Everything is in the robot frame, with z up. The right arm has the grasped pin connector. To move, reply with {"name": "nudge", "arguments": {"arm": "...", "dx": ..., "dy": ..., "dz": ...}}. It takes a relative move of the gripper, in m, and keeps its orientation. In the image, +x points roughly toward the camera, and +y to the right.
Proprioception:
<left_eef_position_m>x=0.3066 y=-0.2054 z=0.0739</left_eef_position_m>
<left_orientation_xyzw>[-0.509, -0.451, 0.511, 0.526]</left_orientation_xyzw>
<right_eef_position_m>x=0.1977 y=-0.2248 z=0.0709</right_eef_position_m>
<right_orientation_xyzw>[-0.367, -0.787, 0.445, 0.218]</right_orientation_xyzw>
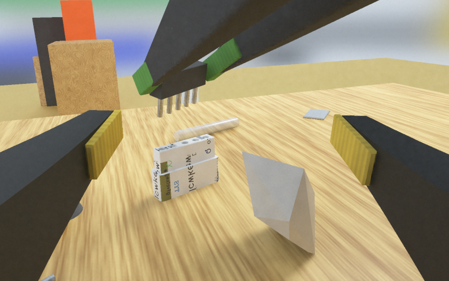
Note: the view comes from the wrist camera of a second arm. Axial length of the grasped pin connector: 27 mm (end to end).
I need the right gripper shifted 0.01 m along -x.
{"name": "nudge", "arguments": {"arm": "right", "dx": -0.0100, "dy": 0.0000, "dz": 0.0000}}
